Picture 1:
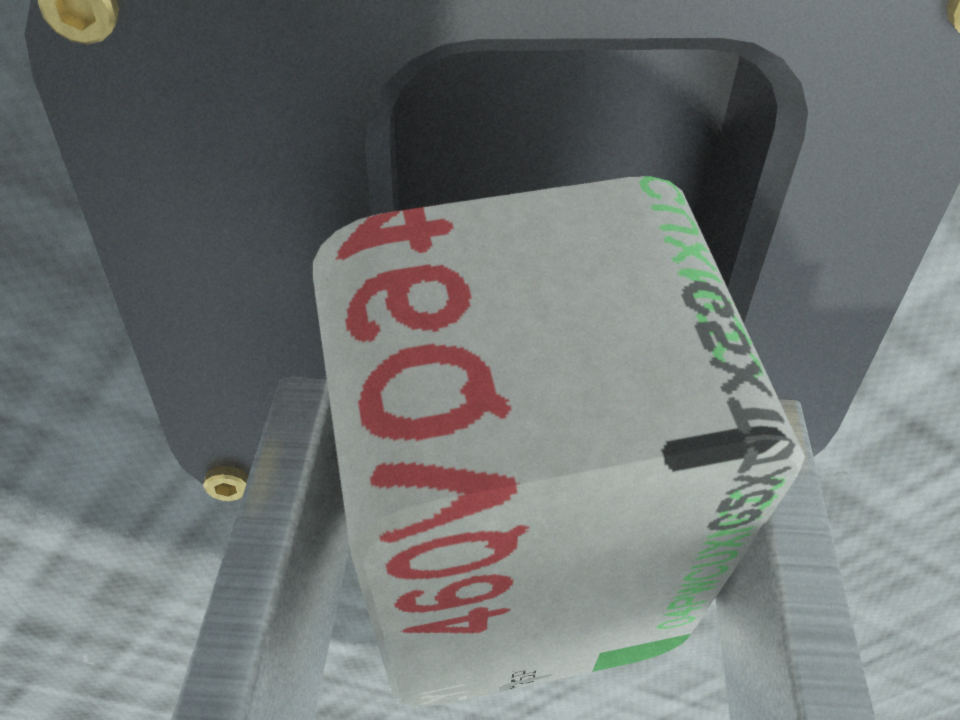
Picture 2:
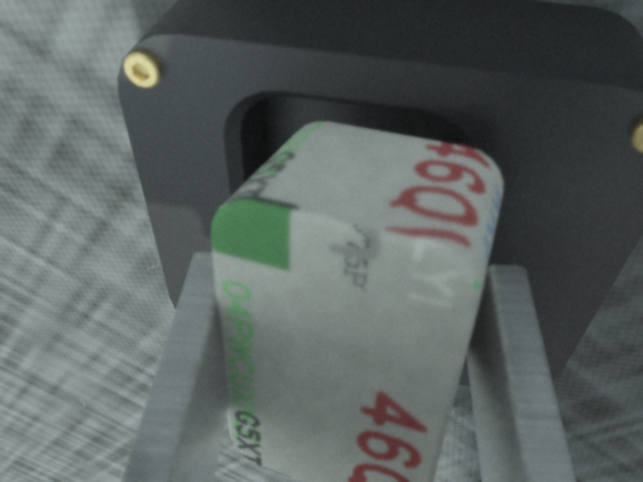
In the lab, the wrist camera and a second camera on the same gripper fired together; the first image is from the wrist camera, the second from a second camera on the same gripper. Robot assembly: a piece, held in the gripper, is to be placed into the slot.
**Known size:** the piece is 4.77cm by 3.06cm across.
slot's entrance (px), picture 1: (567, 298)
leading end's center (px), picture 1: (497, 364)
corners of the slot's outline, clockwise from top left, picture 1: (383, 63), (805, 60), (686, 449), (407, 458)
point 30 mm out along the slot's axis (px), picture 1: (615, 557)
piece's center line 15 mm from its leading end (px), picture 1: (534, 503)
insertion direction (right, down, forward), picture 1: [-0.06, -0.72, 0.69]
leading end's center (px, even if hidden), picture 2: (379, 271)
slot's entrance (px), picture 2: (340, 242)
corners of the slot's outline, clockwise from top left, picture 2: (231, 96), (473, 128), (418, 347), (253, 316)
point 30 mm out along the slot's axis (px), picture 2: (300, 394)
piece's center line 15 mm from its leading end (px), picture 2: (351, 332)
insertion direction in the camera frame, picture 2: [0.20, -0.69, 0.70]
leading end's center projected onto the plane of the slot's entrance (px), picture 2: (385, 240)
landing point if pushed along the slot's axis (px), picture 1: (492, 314)
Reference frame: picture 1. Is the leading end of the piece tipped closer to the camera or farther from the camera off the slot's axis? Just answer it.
closer
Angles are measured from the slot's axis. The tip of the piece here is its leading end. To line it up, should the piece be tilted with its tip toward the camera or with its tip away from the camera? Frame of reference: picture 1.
Tilt it 11° with its tip away from the camera.
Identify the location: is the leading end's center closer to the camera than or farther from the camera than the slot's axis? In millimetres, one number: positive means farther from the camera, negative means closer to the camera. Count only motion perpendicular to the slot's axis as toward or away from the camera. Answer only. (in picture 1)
1
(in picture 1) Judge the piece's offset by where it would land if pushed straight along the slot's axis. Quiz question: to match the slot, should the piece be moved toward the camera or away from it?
Toward it
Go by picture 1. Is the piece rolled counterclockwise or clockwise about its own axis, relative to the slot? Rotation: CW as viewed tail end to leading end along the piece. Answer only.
counterclockwise
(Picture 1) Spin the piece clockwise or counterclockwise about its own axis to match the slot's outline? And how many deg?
2° clockwise
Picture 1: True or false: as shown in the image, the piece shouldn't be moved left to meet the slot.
True
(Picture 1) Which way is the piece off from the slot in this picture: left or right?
left
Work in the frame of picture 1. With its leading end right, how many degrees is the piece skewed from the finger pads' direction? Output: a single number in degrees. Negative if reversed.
-16
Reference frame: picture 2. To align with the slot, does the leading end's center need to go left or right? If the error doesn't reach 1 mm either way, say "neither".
left
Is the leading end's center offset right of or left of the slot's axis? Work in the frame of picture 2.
right
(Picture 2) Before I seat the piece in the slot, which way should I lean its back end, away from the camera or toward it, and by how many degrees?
Away from the camera, by 9 degrees.
